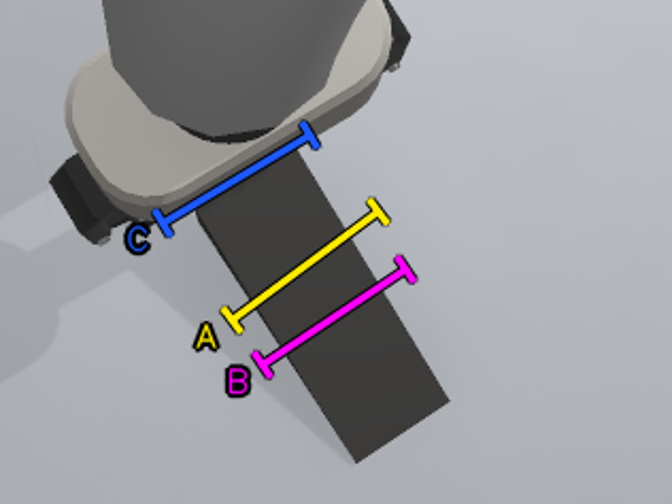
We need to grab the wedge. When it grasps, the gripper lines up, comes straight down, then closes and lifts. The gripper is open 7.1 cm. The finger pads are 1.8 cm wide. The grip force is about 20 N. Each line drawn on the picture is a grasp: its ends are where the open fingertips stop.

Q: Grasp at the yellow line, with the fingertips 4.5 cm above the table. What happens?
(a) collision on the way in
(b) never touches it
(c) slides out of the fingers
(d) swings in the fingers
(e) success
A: b
